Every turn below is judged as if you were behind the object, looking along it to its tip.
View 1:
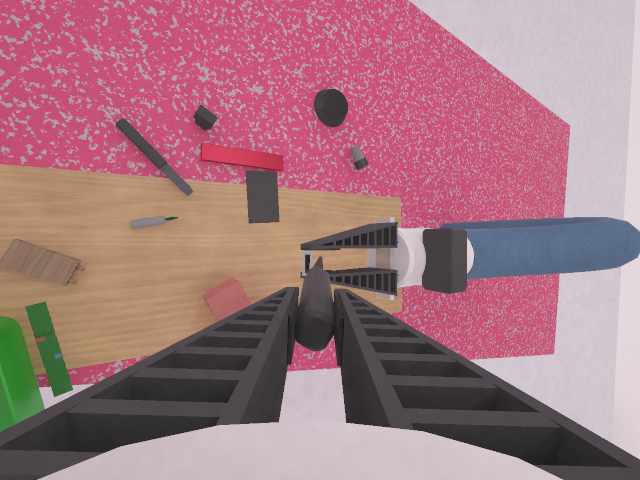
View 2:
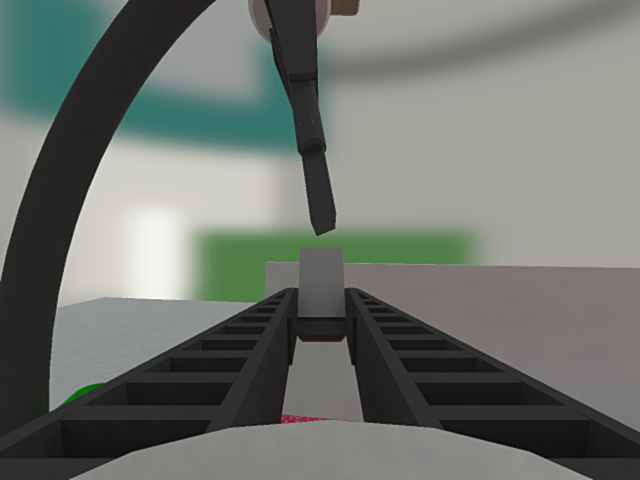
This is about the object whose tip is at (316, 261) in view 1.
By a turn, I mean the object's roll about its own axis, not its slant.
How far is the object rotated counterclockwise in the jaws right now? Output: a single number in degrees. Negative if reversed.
-28.5
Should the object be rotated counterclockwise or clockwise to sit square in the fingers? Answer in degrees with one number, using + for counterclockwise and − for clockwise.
+28.5
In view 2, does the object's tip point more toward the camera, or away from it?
toward
